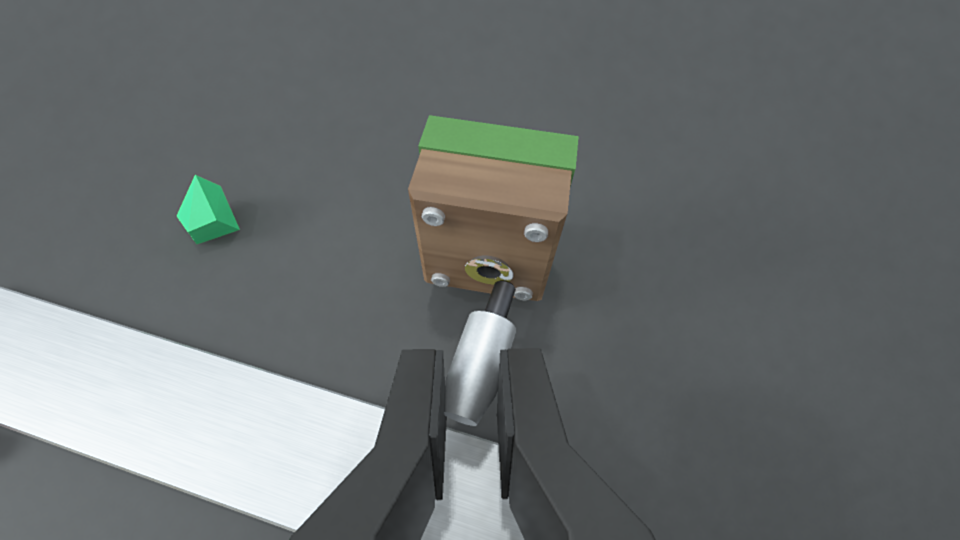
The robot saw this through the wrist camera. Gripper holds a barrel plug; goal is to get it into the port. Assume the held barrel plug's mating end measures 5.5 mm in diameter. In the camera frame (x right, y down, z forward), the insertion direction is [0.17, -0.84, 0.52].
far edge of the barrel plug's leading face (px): (505, 287)
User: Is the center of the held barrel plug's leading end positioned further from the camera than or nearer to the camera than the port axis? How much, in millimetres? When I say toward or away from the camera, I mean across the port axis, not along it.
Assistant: 1.4 mm further
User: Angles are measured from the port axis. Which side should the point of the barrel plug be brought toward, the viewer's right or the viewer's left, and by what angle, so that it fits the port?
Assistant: The viewer's left, 8°
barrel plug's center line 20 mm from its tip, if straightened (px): (492, 361)
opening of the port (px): (488, 272)
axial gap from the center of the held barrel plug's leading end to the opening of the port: 1.7 mm
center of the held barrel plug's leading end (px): (506, 284)
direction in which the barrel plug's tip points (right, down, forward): [0.31, -0.82, 0.49]
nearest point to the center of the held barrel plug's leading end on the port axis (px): (487, 277)
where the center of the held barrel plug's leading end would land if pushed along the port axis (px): (507, 278)
